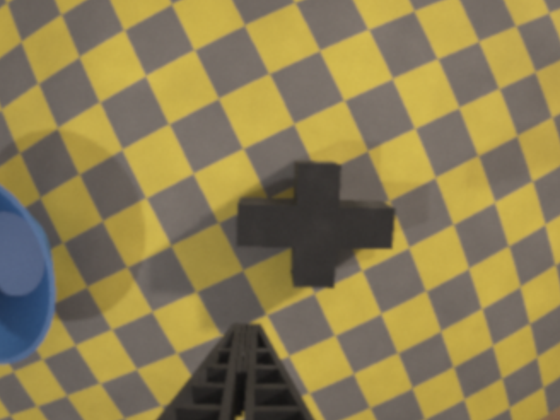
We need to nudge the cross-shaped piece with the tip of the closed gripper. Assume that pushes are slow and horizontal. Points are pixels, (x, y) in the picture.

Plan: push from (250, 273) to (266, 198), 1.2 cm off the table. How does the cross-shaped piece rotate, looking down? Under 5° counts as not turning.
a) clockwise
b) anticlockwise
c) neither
a
